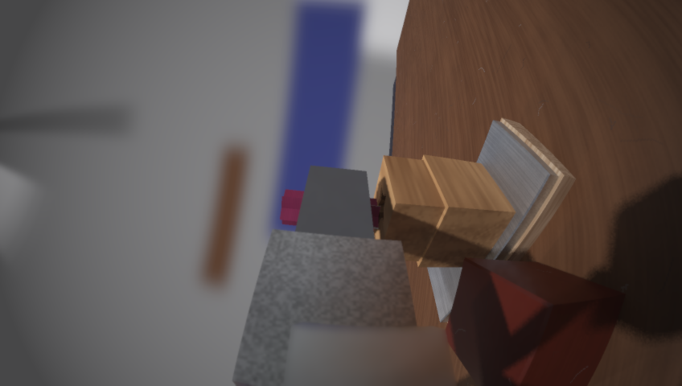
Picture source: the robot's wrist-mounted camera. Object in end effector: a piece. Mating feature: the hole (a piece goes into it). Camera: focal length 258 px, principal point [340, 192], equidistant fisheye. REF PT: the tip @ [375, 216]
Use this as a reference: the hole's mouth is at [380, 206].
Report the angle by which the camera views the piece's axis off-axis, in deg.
77

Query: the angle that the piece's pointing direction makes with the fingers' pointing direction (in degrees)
88

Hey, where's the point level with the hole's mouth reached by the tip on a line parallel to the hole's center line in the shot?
[378, 216]

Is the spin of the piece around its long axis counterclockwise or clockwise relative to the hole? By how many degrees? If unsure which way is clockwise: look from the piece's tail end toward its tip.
3° counterclockwise

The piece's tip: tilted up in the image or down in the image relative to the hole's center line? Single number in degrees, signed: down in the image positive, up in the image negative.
+1

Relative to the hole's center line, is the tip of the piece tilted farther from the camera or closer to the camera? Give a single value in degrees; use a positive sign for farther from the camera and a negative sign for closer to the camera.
+2
